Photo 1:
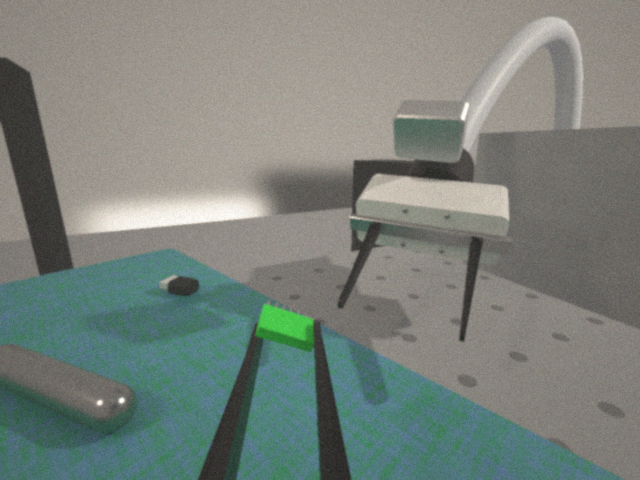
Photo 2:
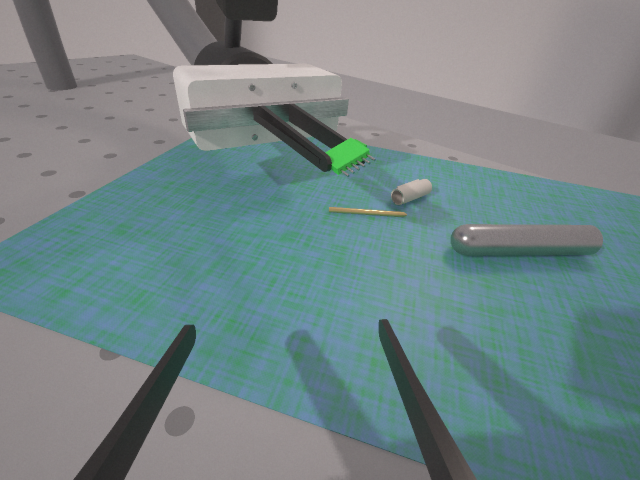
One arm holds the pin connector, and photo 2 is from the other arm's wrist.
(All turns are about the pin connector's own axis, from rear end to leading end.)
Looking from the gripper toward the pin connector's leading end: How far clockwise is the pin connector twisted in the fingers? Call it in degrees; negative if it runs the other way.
21.4
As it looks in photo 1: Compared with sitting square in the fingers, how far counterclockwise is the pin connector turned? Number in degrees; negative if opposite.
-21.4
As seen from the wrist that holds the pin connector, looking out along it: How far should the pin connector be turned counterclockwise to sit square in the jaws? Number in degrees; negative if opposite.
21.4
